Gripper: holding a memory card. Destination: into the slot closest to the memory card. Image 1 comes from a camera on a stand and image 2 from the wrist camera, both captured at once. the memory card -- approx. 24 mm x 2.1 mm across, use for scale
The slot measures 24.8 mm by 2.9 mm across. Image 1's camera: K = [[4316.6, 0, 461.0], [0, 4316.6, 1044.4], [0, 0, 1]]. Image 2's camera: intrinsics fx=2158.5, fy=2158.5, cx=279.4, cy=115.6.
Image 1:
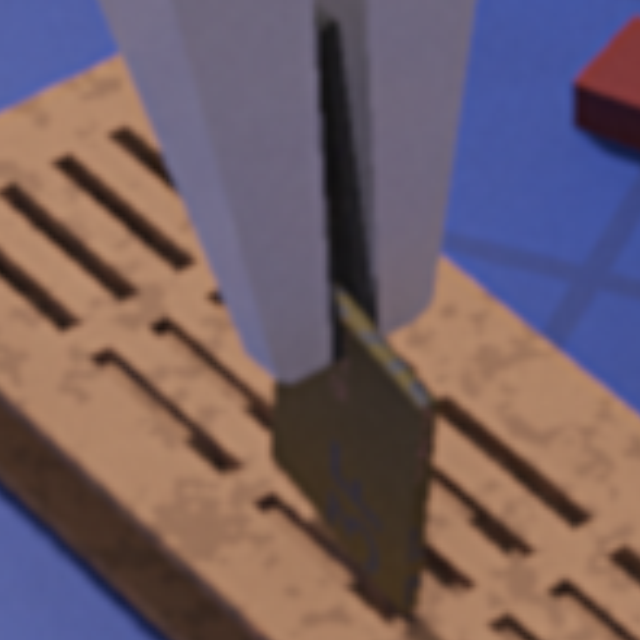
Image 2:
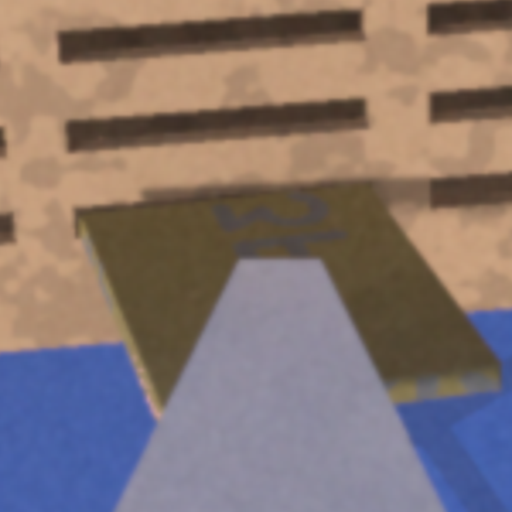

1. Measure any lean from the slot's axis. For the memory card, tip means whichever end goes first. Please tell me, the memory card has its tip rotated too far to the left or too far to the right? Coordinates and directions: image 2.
Too far to the left.
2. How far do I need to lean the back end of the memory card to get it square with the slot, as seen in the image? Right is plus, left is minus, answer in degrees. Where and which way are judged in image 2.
-9°
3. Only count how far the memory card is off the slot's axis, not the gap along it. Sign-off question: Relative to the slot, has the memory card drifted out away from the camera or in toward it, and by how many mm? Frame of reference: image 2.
In toward the camera, 1 mm
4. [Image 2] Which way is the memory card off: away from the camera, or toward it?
toward
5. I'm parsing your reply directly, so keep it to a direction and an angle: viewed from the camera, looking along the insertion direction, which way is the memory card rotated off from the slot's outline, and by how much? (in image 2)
clockwise 3°
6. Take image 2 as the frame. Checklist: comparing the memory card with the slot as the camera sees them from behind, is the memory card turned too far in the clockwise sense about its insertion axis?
Yes
